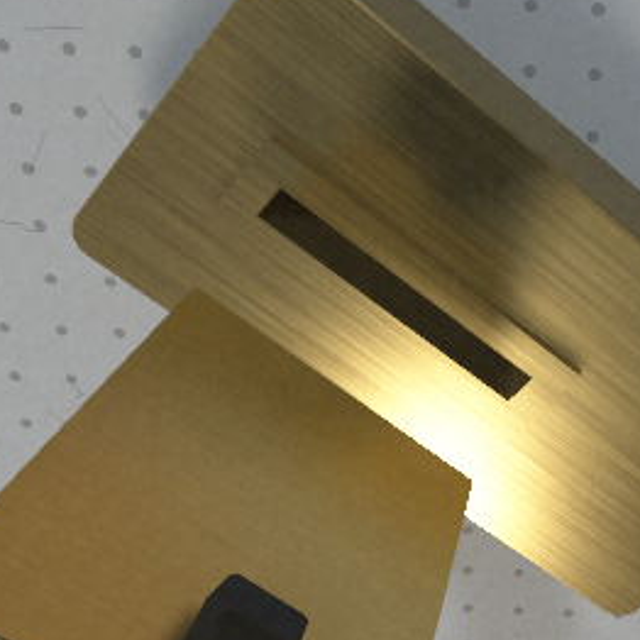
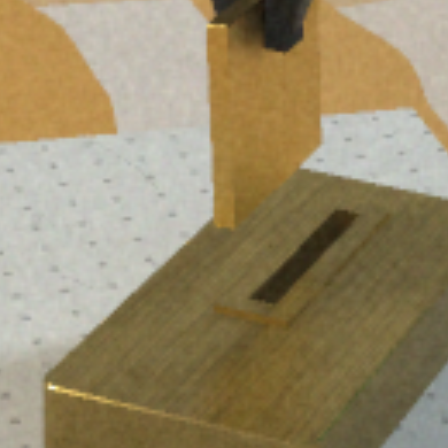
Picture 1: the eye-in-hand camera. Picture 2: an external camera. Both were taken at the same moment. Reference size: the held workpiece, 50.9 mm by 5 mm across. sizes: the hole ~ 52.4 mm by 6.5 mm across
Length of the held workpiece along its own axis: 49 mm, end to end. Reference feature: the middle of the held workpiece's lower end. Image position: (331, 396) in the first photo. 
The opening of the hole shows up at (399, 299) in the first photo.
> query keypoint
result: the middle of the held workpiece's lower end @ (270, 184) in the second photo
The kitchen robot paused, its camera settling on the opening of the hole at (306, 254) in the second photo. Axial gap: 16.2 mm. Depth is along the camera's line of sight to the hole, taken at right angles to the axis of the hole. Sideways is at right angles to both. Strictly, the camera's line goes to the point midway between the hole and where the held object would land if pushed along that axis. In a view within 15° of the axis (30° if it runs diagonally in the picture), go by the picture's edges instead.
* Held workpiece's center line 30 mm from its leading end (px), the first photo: (242, 566)
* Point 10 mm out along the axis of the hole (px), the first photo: (384, 332)
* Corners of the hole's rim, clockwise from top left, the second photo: (336, 208), (361, 214), (275, 304), (248, 298)
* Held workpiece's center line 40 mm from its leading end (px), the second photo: (264, 25)
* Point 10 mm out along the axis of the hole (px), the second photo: (308, 217)
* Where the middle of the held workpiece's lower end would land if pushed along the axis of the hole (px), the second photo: (268, 245)
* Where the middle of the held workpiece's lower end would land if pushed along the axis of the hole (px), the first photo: (361, 337)
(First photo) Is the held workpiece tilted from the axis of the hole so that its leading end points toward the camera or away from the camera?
Toward
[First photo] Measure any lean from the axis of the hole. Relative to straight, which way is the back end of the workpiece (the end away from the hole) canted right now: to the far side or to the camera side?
Far side
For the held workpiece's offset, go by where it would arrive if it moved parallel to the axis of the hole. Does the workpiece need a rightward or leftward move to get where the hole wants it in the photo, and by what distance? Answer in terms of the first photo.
Rightward, 3 mm
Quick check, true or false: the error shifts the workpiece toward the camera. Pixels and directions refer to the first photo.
False
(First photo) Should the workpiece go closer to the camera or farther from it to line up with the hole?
Closer
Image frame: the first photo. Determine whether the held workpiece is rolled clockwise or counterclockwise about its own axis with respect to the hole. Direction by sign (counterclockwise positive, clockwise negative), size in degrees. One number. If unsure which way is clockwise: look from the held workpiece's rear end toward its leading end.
0
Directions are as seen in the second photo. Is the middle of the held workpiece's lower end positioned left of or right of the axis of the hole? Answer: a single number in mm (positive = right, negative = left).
-9
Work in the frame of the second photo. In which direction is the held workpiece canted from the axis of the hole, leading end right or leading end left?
Right
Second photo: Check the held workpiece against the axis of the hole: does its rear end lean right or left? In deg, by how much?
Left, 3°
